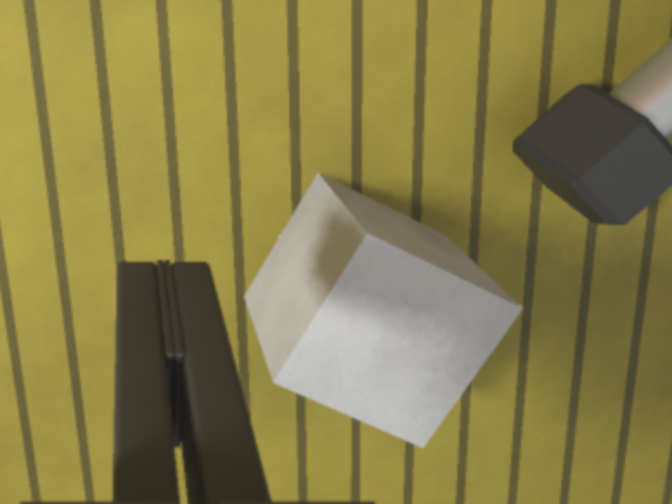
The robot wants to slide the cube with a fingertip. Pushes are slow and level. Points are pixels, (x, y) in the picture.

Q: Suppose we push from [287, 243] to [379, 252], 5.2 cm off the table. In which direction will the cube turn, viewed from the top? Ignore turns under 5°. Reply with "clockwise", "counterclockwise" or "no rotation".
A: clockwise
